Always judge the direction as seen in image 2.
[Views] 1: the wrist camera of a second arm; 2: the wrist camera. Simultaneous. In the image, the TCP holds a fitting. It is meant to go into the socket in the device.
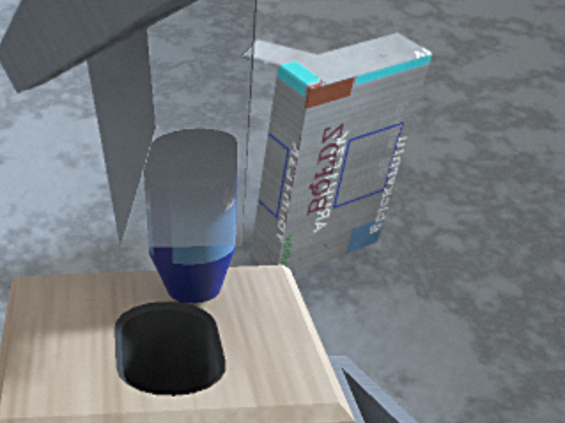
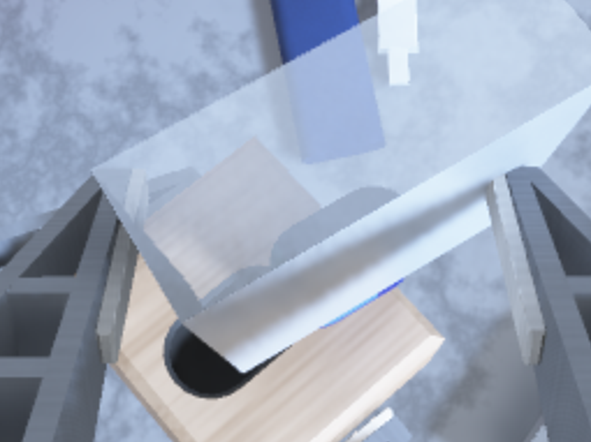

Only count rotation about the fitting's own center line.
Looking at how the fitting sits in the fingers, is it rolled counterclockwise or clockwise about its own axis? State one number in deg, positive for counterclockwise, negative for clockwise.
31.6
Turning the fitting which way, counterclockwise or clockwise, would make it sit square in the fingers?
Clockwise
